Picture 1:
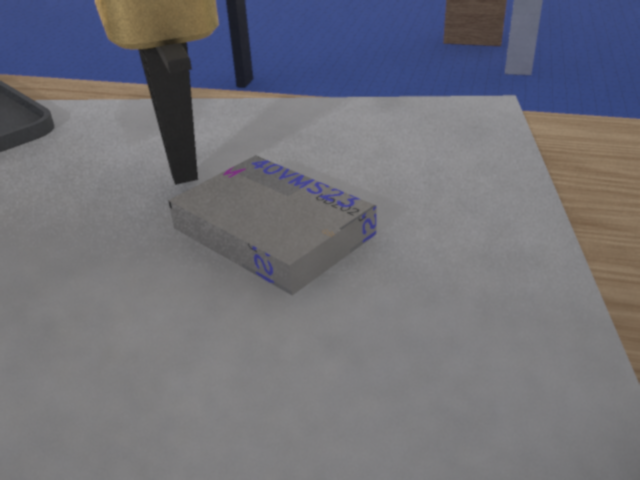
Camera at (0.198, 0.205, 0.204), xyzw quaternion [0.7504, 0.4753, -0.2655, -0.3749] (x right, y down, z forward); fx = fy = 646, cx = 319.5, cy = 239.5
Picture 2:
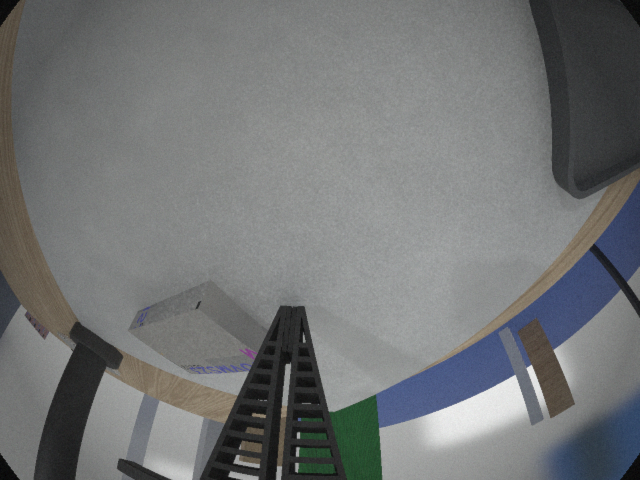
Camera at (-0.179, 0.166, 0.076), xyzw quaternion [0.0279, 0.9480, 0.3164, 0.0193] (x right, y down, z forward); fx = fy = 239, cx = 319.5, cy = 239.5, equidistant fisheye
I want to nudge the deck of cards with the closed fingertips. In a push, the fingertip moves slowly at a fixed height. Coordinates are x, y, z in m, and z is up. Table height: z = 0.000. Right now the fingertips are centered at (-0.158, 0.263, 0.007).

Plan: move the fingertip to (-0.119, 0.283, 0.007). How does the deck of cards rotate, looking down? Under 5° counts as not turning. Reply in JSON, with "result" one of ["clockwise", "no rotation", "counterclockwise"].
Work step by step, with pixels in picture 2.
The push goes from (293, 314) to (234, 331).
In picture 2, it goes mostly left.
The center of mass is at (197, 339).
The push's line passes through the center of mass.
Pushing left, through the center of mass, slides it with almost no turn.
Answer: {"result": "no rotation"}
